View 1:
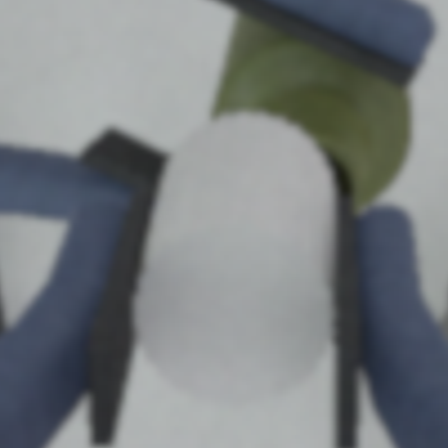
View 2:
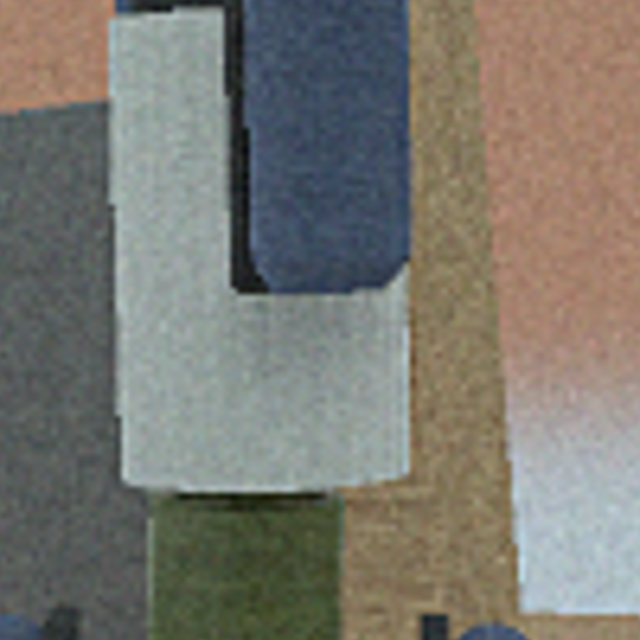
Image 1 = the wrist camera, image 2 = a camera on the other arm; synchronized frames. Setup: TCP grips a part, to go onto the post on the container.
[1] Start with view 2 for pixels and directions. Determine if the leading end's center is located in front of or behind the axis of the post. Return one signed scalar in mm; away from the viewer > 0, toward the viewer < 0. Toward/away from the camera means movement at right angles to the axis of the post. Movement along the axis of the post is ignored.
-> -6
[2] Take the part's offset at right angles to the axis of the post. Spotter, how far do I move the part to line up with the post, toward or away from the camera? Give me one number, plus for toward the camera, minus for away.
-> -6 mm
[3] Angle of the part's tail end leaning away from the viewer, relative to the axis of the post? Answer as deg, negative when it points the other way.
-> +0.8
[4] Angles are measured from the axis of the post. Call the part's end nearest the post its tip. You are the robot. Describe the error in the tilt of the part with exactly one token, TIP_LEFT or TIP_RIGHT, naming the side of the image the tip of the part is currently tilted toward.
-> TIP_RIGHT
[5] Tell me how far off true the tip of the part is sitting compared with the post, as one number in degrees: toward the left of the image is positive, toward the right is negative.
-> -2.5°
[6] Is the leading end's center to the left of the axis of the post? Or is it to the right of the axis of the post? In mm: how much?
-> Right, 1 mm
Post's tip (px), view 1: (305, 192)
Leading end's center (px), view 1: (247, 192)
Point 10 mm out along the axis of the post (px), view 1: (301, 233)
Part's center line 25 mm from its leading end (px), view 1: (235, 296)
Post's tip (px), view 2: (247, 492)
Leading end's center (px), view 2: (266, 474)
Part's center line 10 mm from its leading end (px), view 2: (262, 318)
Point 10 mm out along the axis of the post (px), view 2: (249, 343)
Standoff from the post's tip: 2 mm
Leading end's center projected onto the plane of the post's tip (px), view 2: (266, 506)
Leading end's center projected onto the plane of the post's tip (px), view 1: (249, 184)
